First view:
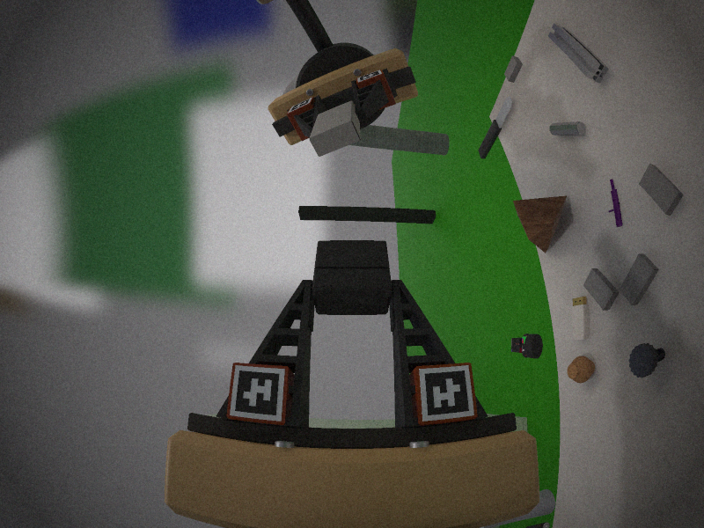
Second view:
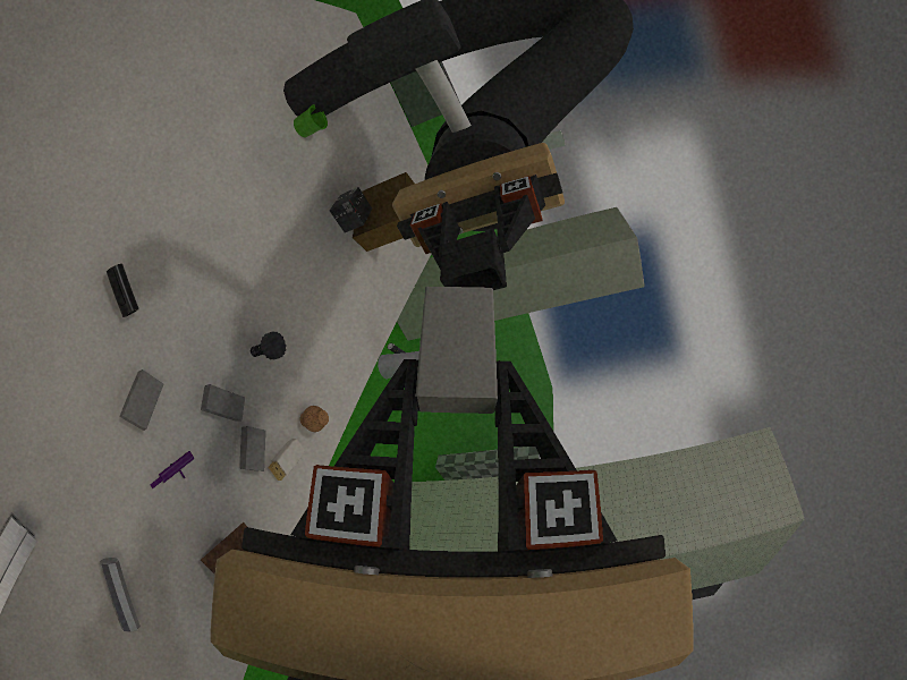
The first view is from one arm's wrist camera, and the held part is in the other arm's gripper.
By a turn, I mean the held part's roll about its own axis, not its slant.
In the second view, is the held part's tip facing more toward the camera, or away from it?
away
